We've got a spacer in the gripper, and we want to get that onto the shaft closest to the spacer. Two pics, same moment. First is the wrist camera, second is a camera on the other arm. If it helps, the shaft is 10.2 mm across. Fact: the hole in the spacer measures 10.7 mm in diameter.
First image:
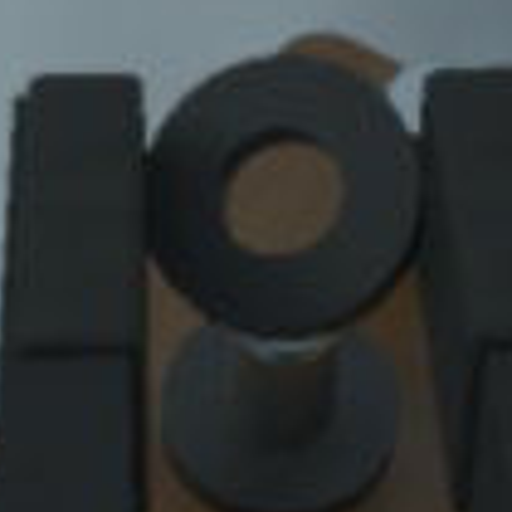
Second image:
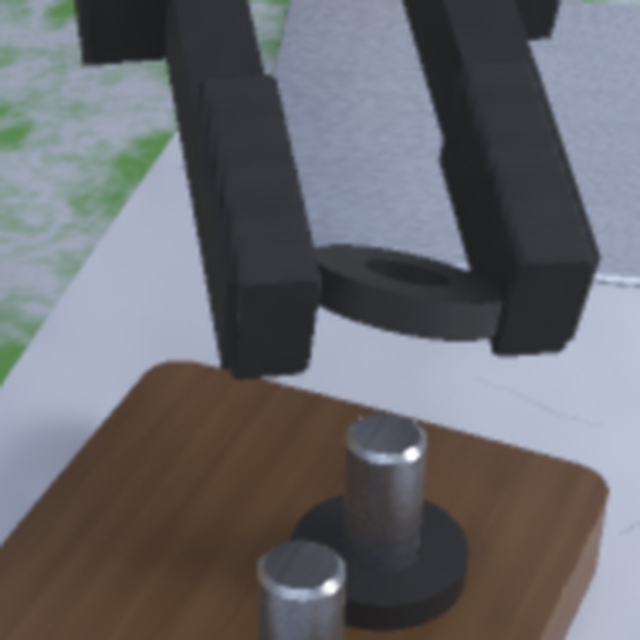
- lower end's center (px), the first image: (288, 205)
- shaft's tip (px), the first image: (287, 309)
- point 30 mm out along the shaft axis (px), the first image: (303, 119)
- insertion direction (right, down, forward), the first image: [0.01, 0.52, 0.86]
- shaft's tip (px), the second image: (386, 433)
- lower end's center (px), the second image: (399, 310)
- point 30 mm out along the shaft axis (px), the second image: (399, 225)
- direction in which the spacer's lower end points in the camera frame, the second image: [-0.21, 0.86, 0.47]
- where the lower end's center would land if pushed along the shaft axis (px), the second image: (391, 431)
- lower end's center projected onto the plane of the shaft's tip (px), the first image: (280, 312)
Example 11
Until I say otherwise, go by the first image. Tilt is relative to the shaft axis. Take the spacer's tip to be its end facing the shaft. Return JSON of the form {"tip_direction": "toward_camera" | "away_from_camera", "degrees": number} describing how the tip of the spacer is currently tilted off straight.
{"tip_direction": "away_from_camera", "degrees": 18}
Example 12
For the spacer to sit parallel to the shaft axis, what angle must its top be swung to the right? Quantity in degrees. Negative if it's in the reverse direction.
12
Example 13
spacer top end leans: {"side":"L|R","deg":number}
{"side":"L","deg":12}
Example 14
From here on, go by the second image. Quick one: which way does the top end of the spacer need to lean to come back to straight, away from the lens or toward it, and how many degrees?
Toward the lens, 20°
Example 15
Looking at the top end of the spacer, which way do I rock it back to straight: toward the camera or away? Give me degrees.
Toward the camera, 20°
